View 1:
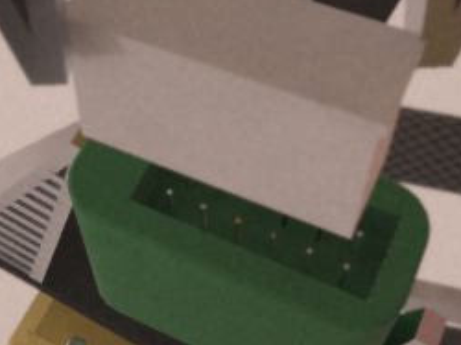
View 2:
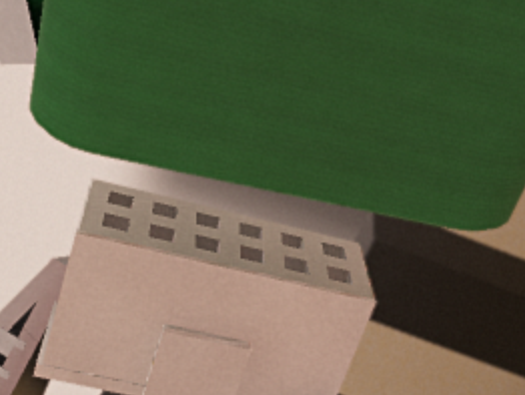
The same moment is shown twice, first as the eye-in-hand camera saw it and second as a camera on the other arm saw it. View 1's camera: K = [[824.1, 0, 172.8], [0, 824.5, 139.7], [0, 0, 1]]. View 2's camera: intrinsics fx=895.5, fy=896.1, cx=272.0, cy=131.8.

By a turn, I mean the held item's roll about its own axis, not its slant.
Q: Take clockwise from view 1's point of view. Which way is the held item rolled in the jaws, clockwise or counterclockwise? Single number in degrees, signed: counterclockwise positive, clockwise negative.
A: -28
